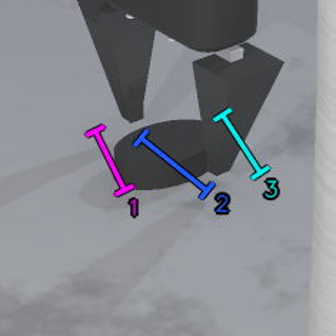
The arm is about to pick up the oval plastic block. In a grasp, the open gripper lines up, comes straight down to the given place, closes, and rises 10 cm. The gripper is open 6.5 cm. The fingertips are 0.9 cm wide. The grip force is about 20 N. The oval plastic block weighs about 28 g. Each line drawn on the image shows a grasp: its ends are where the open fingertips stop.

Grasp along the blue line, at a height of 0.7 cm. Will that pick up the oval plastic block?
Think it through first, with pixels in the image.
Open fingertips: (141, 138) and (206, 190)
Way in: clear.
The fingers overlap it by 0.8 cm from their tips.
Width at the pads: 4.0 cm
Once gripped, the pads press on it head-on.
Weight: about 28 g
Center of mass: (166, 153), 0.2 cm horizontally from the middle of where it's gripped
The pads can hold that.
Answer: Yes
